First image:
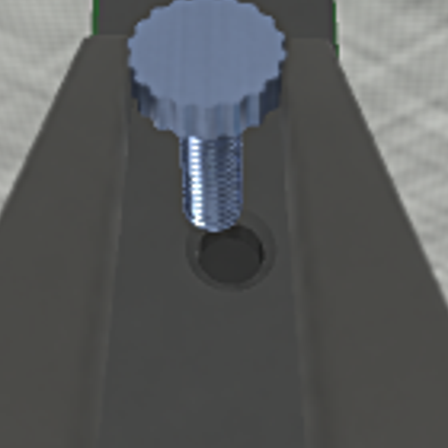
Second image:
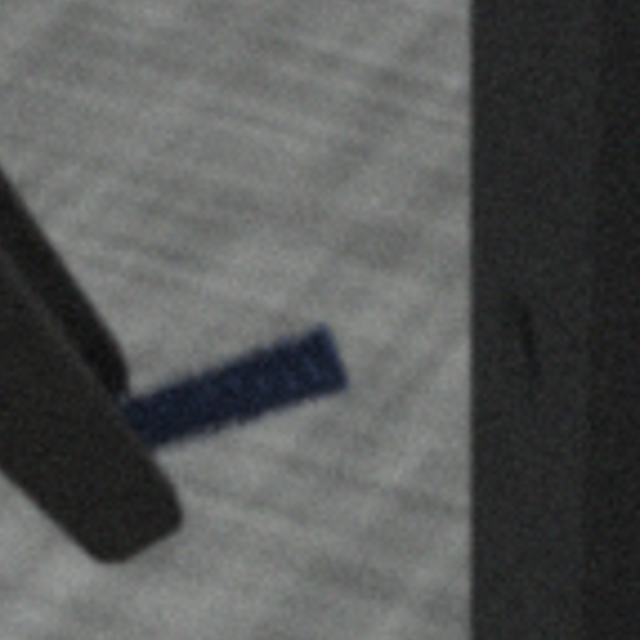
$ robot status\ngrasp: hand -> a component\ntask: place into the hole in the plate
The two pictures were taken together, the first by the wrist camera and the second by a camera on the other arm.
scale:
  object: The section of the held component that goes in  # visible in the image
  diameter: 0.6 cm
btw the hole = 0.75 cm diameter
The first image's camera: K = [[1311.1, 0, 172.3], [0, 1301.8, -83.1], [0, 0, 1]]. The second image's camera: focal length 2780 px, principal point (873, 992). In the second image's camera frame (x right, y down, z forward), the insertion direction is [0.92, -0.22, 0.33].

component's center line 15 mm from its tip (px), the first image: (208, 109)

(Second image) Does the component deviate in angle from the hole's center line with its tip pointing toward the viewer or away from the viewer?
toward
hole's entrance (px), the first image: (230, 248)

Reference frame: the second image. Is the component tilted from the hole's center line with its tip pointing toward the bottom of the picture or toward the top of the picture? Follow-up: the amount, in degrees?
10.8° up

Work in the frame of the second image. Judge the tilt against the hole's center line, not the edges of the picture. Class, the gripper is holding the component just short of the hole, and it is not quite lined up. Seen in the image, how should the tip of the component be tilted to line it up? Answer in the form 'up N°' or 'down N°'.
down 10.8°
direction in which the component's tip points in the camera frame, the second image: [0.90, -0.38, 0.20]
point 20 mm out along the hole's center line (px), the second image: (272, 379)
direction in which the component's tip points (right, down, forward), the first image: [0.05, 0.77, 0.63]

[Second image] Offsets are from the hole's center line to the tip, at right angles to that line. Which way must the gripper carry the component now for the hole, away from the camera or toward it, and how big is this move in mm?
Away from the camera, 3 mm.

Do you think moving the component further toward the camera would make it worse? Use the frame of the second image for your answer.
Yes
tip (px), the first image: (213, 208)
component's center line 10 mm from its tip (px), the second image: (213, 399)
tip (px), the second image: (337, 356)
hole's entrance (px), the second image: (519, 344)
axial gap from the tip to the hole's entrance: 15 mm
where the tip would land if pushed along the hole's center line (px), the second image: (527, 329)
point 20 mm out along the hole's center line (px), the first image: (235, 162)
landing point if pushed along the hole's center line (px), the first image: (212, 271)

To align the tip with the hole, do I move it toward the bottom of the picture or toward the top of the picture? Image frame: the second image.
down

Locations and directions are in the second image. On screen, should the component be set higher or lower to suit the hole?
lower

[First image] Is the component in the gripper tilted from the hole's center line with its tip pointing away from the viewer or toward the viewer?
toward
